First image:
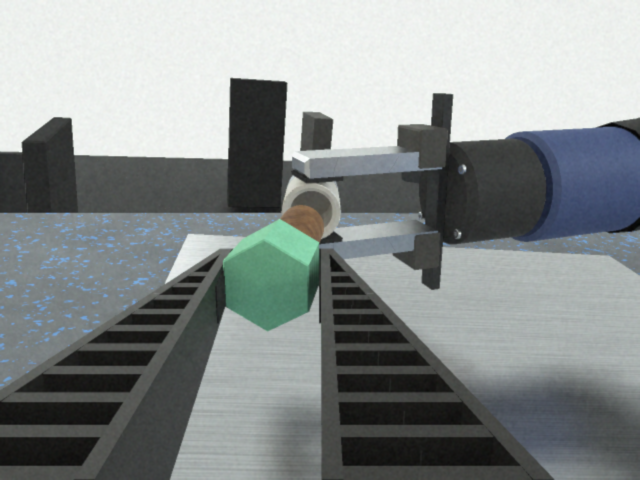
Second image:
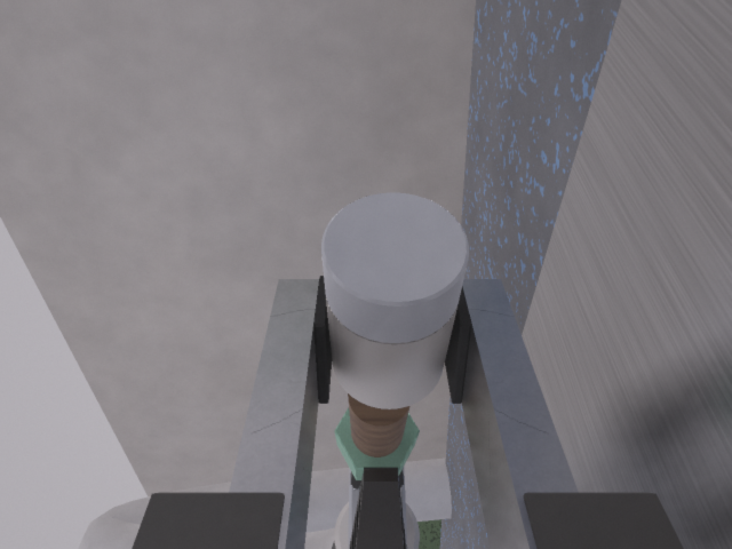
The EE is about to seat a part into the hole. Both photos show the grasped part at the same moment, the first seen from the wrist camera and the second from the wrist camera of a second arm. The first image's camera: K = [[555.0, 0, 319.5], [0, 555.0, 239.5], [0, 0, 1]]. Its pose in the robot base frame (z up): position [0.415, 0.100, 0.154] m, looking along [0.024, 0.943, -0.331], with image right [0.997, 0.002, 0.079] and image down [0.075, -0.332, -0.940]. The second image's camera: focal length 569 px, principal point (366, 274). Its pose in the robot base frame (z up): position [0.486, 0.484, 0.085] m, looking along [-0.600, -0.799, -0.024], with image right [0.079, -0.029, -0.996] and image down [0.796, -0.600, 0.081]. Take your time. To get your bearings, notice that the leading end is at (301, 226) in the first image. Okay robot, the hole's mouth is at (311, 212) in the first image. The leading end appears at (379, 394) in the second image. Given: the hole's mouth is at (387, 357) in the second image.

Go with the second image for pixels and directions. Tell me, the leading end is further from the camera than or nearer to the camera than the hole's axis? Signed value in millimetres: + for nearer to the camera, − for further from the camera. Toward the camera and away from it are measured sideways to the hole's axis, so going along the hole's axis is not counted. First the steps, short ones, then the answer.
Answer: The second image: leading end at (379, 394), hole at (387, 357)
The first image: leading end at (301, 226), hole at (311, 212)
Let g be the gap along the axis, d the offset away from the second image's camera, and s the offset to the right in the second image
s ≈ -1.7 mm
In the second image it looks 11.0 mm out along the axis: 0.48 g - 0.88 d - 0.01 s = 11.0
In the first image it looks -3.7 mm across the axis (right is positive): -0.99 d + 0.13 s = -3.7
Solving: g = 29.3 mm, d = 3.5 mm
Final answer: -3.5
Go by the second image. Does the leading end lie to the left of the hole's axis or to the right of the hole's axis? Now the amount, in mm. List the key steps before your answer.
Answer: Leading end at (379, 394), hole at (387, 357)
Gap along the axis ≈ 29.1 mm
Pushed straight in, it lands at (382, 345)
Its miss has a component of 6.4 px to the left
Scale that way ≈ 3.89 px/mm
Offset = 6.4 / 3.89 = 1.6 mm
Final answer: left, 1.6 mm
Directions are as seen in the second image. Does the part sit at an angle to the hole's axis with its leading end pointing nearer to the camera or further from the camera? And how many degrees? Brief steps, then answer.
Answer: Leading end at (379, 394)
50 mm back along its center line: (376, 434)
If it were straight, that would be at (377, 452)
The difference has a component of 17.7 px further from the camera
At about 2.61 px/mm, that's 17.7 / 2.61 = 6.8 mm
Its tail end leans asin(6.8 / 50) = 8° that way, so its leading end points nearer to the camera
Final answer: nearer, 8°
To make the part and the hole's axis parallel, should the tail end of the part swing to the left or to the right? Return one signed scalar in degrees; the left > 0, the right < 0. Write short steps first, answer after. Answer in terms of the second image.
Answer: Leading end at (379, 394)
50 mm back along its center line: (376, 434)
If it were straight, that would be at (377, 452)
The difference has a component of 1.4 px to the left
At about 2.68 px/mm, that's 1.4 / 2.68 = 0.5 mm
Its tail end leans asin(0.5 / 50) = 1° that way, so its leading end points to the right
Final answer: -1
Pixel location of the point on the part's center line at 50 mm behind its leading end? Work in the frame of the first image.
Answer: (277, 267)
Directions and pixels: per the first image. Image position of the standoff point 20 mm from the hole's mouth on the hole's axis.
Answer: (310, 224)
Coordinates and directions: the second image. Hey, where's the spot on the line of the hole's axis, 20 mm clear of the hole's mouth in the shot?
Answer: (385, 391)
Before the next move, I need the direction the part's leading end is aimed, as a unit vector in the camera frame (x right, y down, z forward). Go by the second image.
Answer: [0.00, -0.49, -0.87]
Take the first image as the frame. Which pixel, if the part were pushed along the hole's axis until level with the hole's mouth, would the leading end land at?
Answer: (303, 209)
